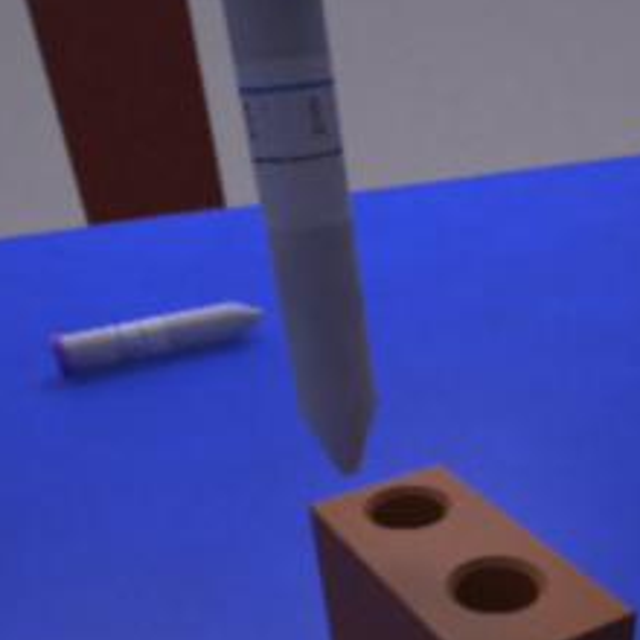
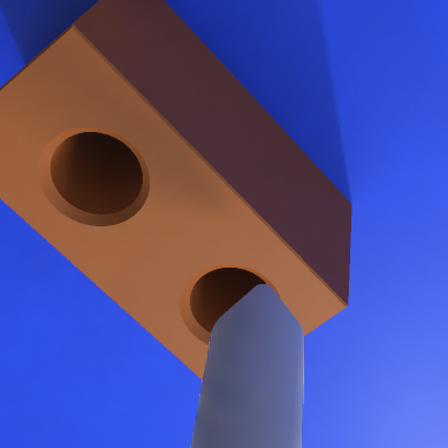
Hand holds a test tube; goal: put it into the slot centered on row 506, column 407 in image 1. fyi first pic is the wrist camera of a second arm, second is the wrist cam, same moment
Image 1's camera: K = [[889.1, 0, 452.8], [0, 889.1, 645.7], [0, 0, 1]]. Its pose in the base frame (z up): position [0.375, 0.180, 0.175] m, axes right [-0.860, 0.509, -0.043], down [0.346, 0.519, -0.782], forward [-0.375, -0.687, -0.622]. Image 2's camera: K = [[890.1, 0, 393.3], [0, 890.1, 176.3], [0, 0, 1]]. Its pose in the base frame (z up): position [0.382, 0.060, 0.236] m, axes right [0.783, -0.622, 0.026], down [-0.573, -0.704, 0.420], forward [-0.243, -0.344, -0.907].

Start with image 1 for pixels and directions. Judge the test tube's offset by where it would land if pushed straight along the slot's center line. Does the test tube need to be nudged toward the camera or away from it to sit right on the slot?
Away from it

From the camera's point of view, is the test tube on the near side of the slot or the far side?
The near side.

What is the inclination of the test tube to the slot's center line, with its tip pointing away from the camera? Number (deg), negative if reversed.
-3

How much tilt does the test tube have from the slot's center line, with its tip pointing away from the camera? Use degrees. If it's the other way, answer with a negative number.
-3
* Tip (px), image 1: [348, 471]
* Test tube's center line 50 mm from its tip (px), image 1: [313, 255]
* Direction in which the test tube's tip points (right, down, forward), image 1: [0.08, 0.81, 0.58]
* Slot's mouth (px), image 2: [231, 308]
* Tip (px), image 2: [263, 292]
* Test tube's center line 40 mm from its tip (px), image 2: [249, 425]
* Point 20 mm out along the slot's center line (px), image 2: [218, 359]
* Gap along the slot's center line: 18.4 mm
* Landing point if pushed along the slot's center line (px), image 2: [271, 250]
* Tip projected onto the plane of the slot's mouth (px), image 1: [356, 535]

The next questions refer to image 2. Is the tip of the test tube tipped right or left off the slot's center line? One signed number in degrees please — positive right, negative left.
-3
